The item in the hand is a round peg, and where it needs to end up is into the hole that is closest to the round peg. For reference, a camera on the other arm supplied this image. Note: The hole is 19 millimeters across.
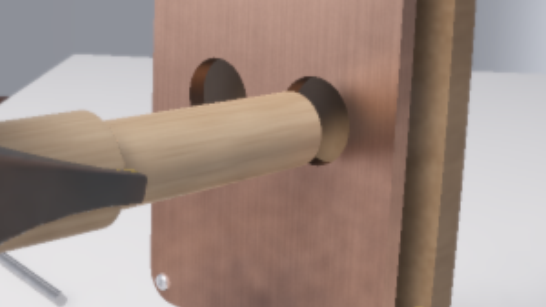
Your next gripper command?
It's lined up and straight, so guide it straight in.

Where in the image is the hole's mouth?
[313, 121]

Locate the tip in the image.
[291, 129]

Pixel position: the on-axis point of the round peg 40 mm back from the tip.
[138, 160]

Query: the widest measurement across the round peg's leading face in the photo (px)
76 px

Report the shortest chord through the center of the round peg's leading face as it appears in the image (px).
56 px

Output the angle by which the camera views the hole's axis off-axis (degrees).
41°

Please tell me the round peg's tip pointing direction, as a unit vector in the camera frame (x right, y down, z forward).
[0.65, -0.05, 0.76]

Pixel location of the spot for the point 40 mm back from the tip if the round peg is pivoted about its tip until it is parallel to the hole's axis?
[138, 160]

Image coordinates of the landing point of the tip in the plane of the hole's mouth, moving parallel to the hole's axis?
[316, 124]
